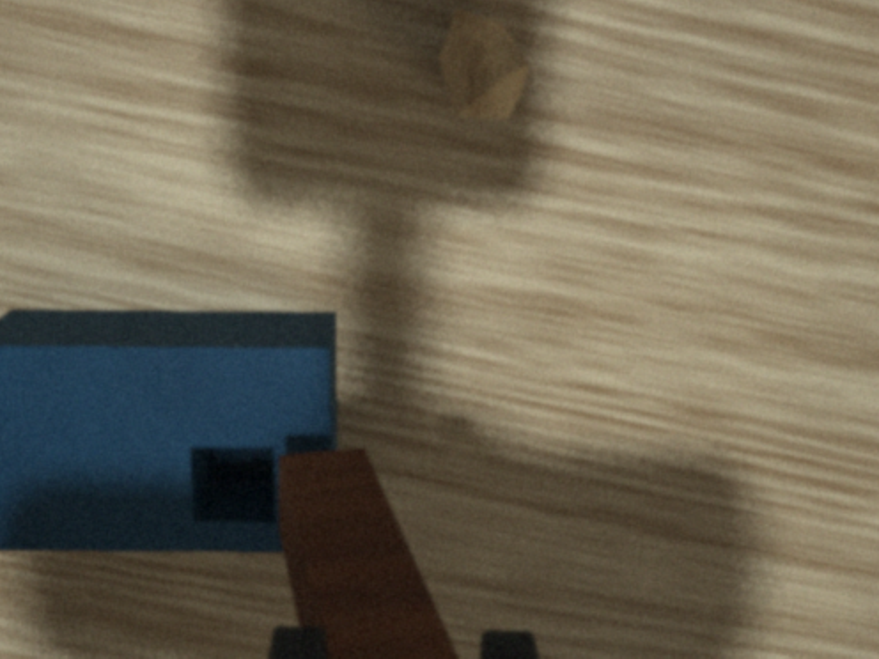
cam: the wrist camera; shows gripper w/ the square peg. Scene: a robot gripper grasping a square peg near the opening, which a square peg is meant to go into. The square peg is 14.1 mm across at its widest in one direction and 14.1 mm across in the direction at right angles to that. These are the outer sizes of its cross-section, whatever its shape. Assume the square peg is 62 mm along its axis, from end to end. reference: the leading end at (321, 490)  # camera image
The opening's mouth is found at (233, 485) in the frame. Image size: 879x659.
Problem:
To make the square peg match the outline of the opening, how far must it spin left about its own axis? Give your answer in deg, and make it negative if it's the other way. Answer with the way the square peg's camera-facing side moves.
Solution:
1
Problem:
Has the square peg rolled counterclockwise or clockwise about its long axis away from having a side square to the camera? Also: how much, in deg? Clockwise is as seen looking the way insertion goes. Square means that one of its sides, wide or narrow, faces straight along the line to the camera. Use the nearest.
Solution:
clockwise, 16°
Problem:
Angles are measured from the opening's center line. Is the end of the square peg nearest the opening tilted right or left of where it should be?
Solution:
left
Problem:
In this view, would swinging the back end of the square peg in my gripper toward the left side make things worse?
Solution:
No
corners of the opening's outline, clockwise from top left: (189, 447), (273, 447), (275, 522), (193, 521)
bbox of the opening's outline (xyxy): [189, 447, 275, 522]
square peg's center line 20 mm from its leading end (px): (344, 560)
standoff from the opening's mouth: 8.1 mm
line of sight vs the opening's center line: 31°
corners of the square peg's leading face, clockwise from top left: (279, 455), (364, 447), (362, 523), (279, 533)
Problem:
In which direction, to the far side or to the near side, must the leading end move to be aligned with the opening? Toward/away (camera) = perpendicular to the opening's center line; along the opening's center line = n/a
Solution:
far side
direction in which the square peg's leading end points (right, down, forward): [-0.24, -0.23, 0.94]
